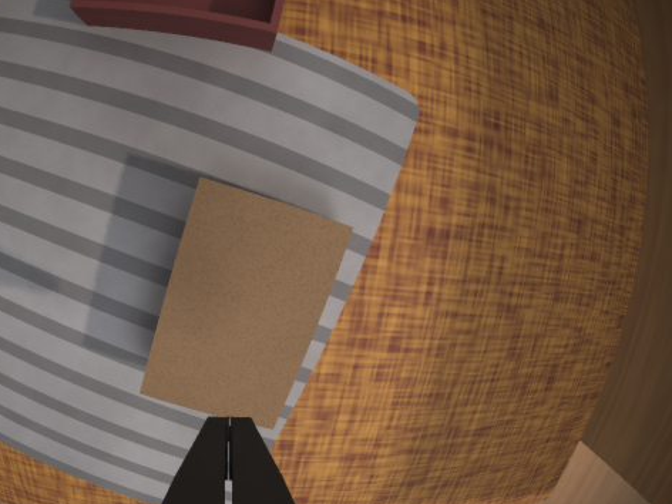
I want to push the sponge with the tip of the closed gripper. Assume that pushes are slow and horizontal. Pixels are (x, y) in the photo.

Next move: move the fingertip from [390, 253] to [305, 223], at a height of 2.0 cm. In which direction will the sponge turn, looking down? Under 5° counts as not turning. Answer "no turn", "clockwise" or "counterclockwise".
counterclockwise
